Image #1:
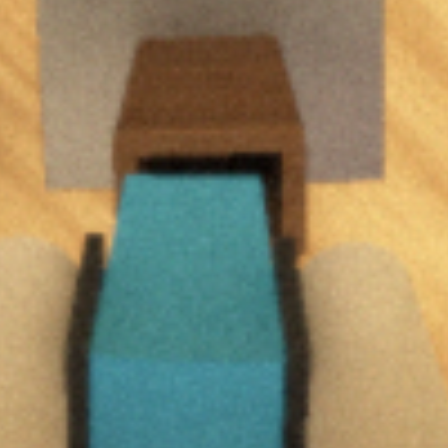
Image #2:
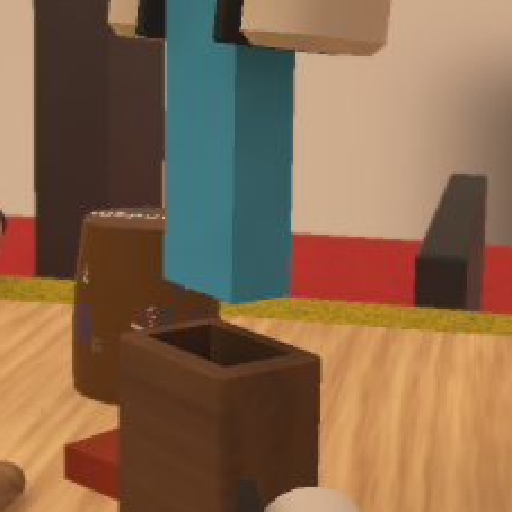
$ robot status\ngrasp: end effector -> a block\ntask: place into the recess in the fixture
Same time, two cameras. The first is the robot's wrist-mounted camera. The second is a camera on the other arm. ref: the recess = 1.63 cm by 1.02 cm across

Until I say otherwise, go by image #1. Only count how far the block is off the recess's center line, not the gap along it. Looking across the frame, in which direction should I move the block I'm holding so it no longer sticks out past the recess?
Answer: To the right.
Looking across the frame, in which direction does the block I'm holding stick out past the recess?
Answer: To the left.
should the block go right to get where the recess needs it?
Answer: yes
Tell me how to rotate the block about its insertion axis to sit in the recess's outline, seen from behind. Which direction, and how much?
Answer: Counterclockwise, 3 degrees
